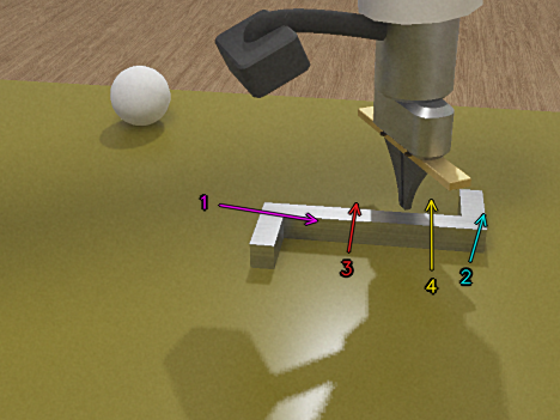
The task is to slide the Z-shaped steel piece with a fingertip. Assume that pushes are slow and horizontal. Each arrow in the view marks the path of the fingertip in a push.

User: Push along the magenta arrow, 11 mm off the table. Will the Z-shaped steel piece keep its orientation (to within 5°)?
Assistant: Yes
